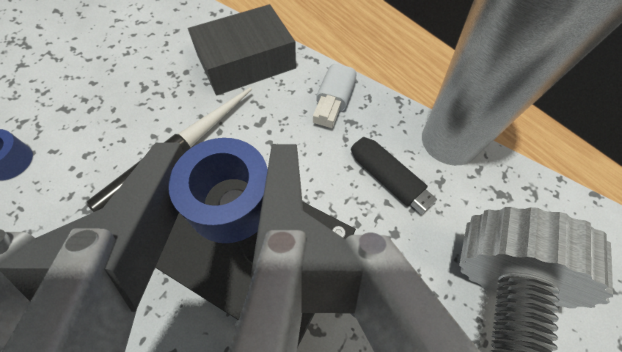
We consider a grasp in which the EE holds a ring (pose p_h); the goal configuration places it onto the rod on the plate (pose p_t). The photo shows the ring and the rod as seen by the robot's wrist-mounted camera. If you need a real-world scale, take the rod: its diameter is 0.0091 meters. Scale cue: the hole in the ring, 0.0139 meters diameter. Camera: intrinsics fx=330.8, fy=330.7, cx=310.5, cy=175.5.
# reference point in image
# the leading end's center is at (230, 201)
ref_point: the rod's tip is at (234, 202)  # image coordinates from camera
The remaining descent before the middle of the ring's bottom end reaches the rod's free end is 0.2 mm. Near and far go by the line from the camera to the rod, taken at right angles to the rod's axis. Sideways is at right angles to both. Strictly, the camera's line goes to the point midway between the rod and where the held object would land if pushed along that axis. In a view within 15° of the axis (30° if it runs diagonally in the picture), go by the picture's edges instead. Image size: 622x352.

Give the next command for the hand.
It's lined up and straight, so slide it straight on.
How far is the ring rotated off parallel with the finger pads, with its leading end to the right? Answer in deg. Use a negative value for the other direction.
0.1
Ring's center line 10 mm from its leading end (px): (222, 185)
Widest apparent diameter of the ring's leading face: 88 px
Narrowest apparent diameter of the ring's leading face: 76 px
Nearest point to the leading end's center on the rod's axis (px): (233, 202)
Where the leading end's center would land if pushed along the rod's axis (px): (231, 202)
